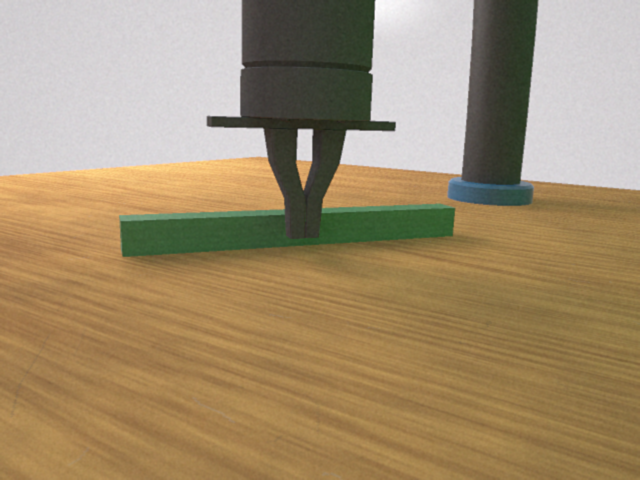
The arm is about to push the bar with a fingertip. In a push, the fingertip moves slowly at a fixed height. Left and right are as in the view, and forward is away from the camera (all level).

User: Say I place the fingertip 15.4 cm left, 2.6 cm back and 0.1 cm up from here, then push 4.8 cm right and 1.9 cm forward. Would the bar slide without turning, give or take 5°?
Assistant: Yes
